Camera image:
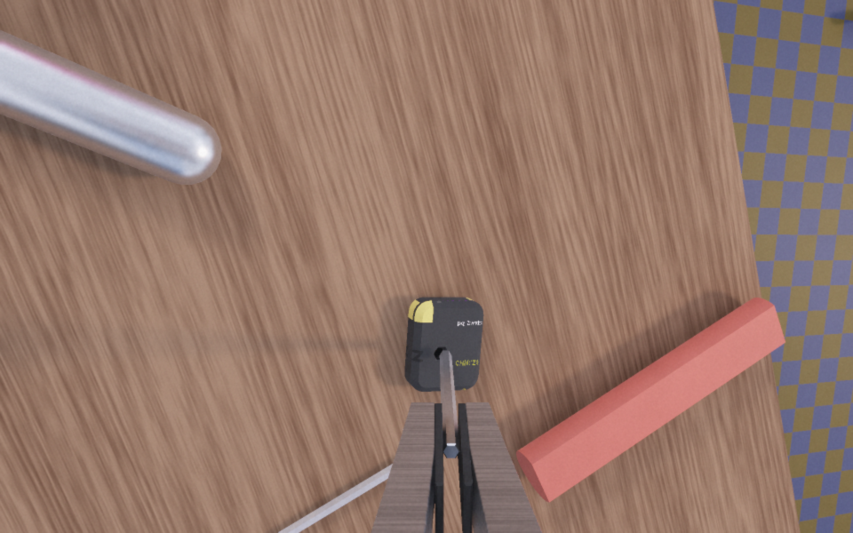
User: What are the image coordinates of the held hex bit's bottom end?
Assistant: (445,355)

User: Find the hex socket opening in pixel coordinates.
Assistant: (440,354)

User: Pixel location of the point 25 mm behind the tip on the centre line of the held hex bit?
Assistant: (447,381)

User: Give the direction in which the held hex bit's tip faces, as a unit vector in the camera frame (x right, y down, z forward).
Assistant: [0.00, -0.16, 0.99]

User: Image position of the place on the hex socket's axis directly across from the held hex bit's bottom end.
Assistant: (444,356)

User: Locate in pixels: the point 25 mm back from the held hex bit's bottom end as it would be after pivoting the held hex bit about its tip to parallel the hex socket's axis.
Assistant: (478,380)

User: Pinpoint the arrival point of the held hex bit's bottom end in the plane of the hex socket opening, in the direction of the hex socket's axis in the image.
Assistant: (442,352)

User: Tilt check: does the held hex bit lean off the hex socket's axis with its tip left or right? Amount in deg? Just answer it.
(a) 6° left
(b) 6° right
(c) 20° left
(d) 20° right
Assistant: d

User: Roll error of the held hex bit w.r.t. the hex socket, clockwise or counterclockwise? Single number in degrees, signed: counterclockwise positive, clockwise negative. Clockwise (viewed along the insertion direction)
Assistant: 4

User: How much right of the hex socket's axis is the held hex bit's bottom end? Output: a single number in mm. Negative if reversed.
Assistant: 0.4
